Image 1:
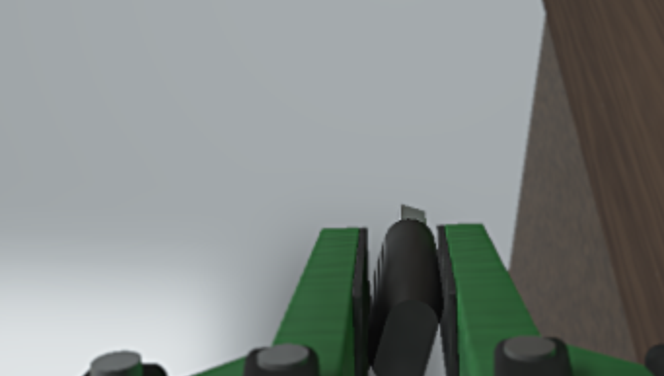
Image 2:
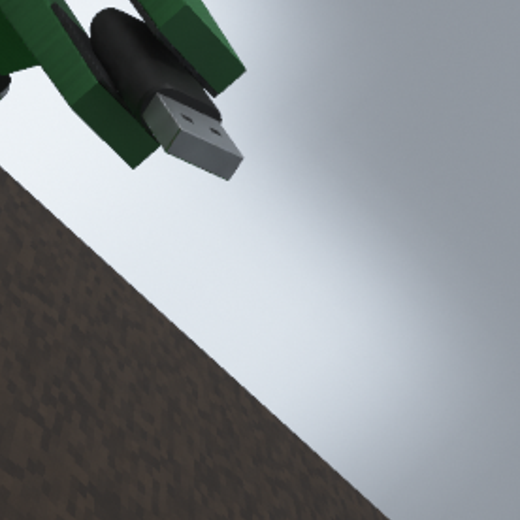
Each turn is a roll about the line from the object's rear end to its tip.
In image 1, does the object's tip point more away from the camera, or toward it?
away

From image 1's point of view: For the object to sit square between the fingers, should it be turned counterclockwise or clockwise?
counterclockwise

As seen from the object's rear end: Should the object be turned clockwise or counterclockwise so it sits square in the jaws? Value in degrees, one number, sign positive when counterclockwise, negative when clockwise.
+18
